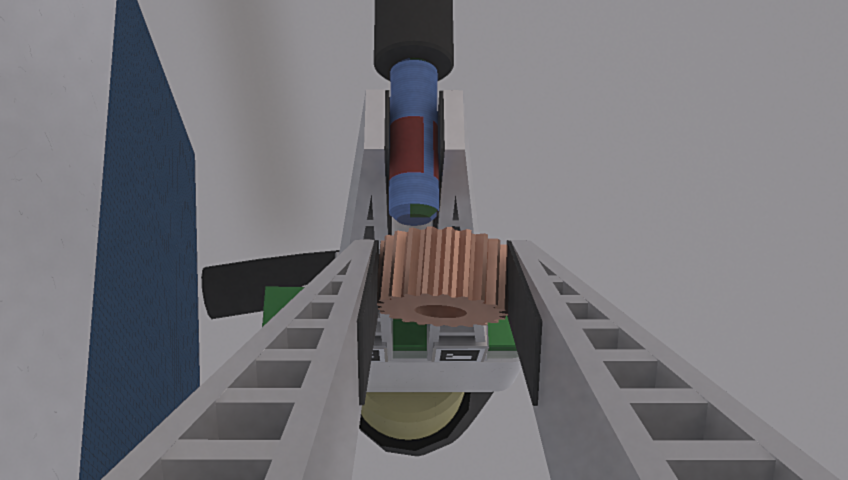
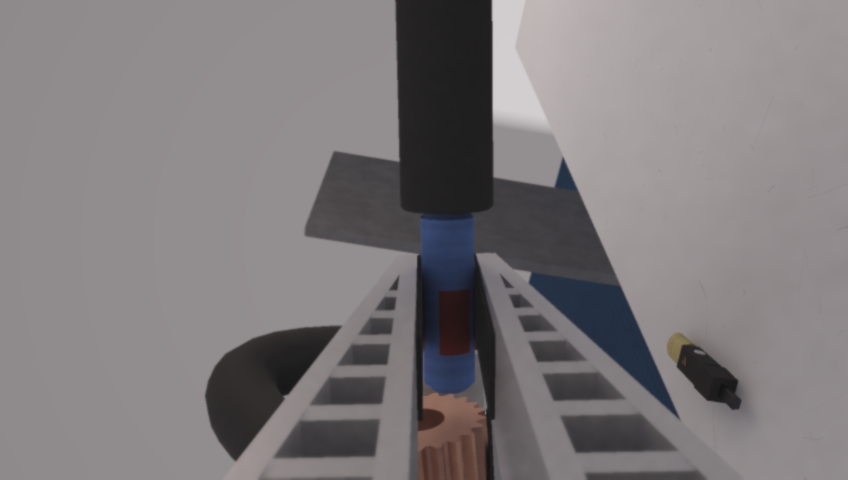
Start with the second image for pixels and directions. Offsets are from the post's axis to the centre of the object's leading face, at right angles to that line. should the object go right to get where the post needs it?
yes
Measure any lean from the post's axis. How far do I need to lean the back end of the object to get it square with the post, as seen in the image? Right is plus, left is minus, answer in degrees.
-4°
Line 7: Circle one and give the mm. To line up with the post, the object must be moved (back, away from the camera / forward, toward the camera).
Back, away from the camera, 3 mm
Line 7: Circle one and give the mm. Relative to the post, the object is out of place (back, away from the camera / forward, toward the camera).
Forward, toward the camera, 3 mm
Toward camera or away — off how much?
3 mm toward the camera.
